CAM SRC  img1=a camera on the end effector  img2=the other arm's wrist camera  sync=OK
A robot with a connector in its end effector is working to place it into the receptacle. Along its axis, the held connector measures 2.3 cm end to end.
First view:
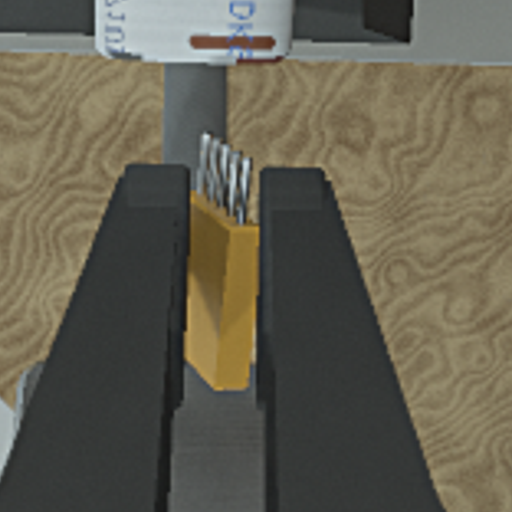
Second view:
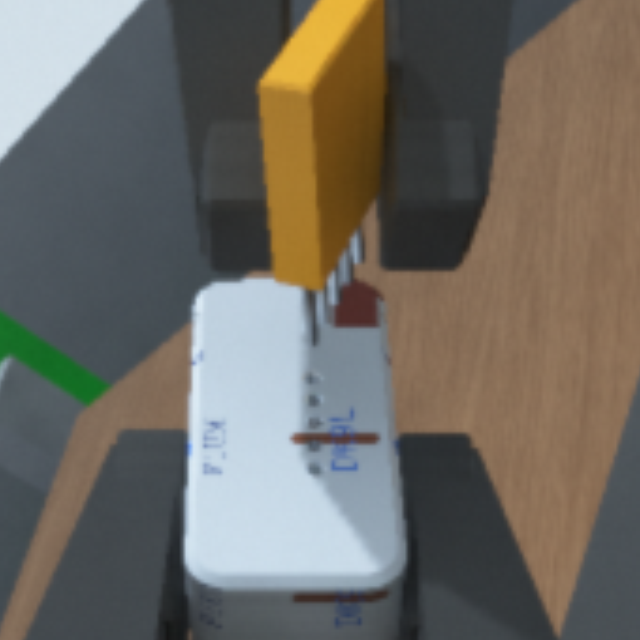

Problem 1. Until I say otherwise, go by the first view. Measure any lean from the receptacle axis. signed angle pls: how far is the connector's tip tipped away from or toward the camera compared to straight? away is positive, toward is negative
+1.8°

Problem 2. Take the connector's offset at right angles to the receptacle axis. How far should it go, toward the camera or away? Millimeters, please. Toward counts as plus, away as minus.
-2 mm

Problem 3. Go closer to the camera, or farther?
Farther.

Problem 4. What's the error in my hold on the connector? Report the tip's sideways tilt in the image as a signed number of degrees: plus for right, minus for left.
3.8°

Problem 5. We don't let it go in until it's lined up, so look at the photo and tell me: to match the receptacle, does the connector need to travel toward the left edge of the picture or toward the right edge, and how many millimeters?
Toward the left edge, 2 mm
